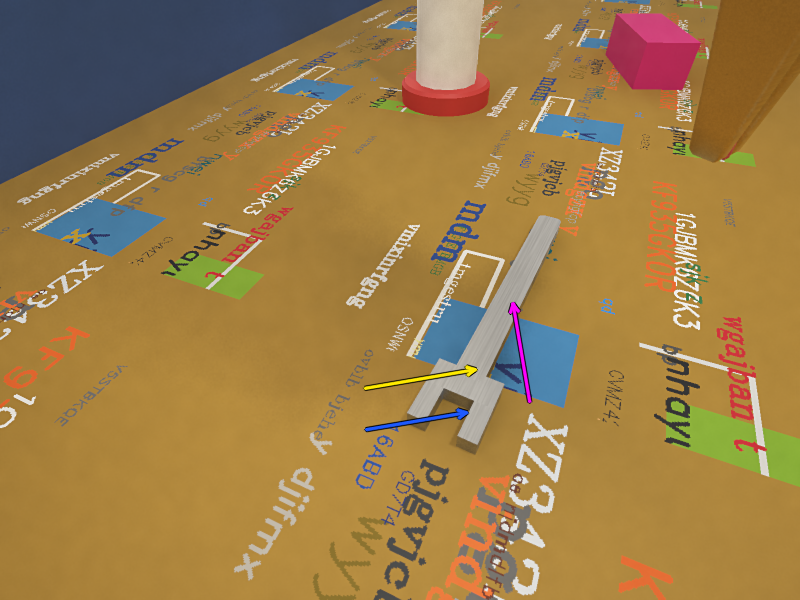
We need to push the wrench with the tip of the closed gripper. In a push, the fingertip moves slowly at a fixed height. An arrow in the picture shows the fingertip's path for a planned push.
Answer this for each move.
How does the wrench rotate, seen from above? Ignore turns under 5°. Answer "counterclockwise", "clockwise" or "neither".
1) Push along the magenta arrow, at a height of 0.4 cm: neither
